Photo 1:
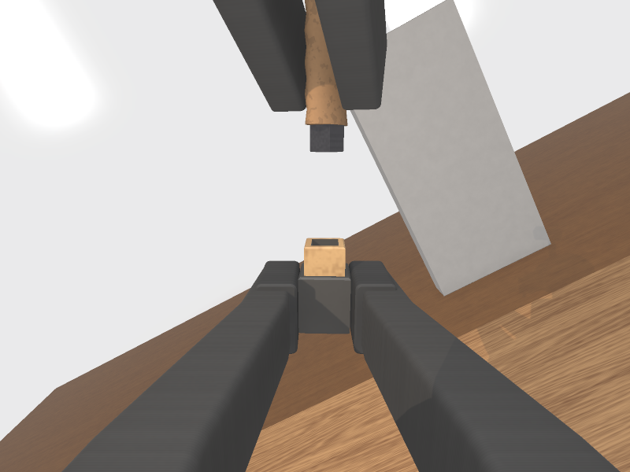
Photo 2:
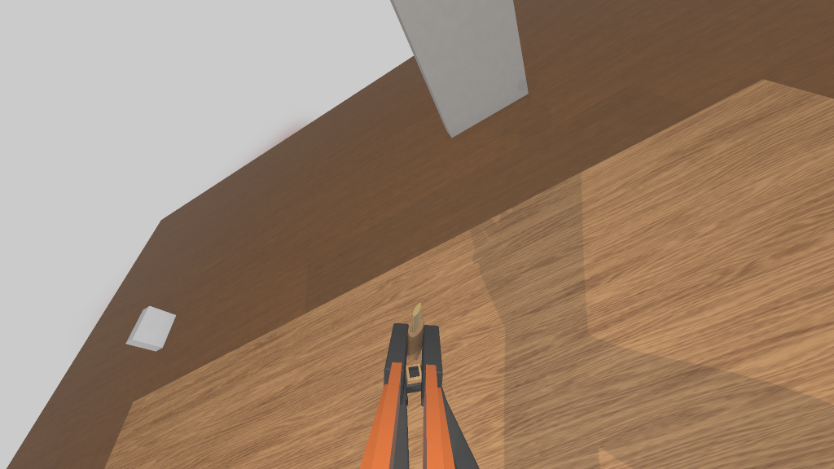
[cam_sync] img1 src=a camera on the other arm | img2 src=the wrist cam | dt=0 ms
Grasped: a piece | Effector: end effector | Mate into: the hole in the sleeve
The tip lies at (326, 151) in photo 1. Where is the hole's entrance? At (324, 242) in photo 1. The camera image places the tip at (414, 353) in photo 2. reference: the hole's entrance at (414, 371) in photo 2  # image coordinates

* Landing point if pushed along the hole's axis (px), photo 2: (413, 367)
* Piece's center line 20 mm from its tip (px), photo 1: (327, 71)
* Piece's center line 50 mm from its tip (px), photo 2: (416, 316)
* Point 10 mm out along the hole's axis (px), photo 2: (414, 366)
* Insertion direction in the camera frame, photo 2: [-0.03, 0.71, 0.70]
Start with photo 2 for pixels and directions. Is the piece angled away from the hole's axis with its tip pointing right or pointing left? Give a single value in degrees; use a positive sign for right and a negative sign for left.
0
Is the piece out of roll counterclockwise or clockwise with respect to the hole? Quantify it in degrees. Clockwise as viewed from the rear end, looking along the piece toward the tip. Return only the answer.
Clockwise, 35 degrees
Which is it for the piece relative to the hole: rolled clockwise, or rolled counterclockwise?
Clockwise
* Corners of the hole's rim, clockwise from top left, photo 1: (312, 239), (338, 239), (338, 245), (310, 245)
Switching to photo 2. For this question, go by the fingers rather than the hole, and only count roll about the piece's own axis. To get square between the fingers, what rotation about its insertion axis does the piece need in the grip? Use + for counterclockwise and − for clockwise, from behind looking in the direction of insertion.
22°
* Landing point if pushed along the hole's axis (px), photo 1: (326, 239)
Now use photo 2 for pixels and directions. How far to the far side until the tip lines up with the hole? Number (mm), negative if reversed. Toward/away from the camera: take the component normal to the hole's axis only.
-3.0
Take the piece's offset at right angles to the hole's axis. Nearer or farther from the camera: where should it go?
nearer
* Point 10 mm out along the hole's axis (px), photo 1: (325, 206)
